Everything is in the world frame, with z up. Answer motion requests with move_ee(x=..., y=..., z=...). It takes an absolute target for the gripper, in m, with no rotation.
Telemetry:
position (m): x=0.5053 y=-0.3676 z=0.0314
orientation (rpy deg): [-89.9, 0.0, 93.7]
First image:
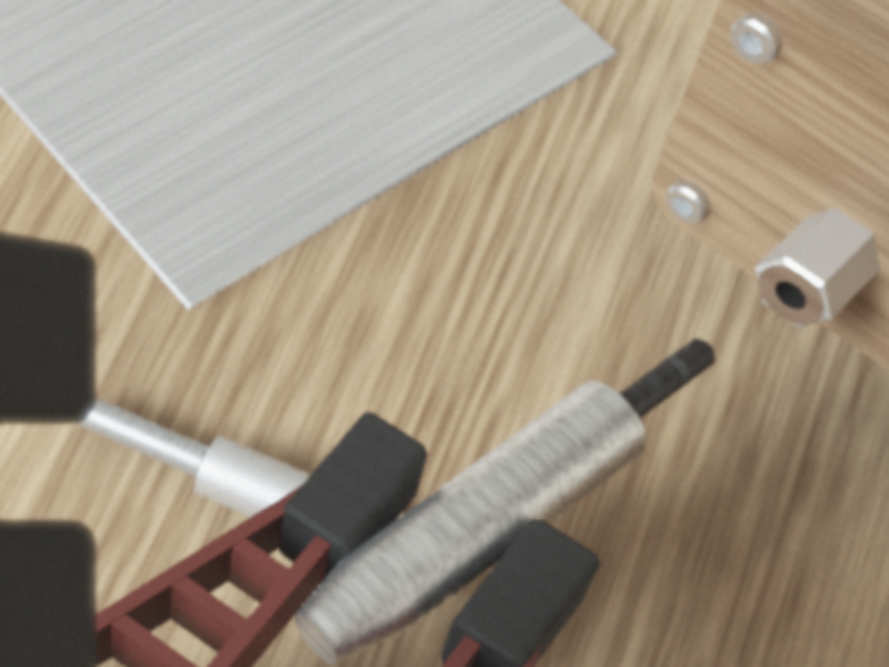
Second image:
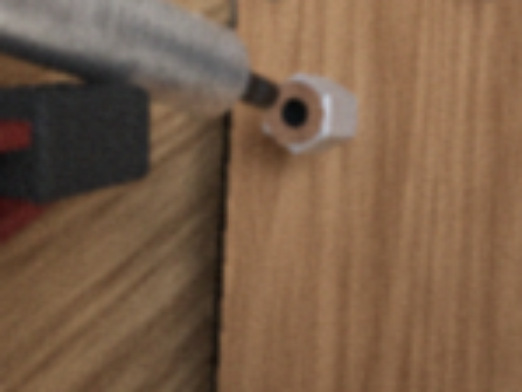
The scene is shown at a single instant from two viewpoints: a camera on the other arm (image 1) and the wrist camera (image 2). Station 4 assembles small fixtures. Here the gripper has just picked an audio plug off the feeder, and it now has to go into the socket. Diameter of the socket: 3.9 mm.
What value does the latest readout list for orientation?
[-89.9, 0.0, 93.7]
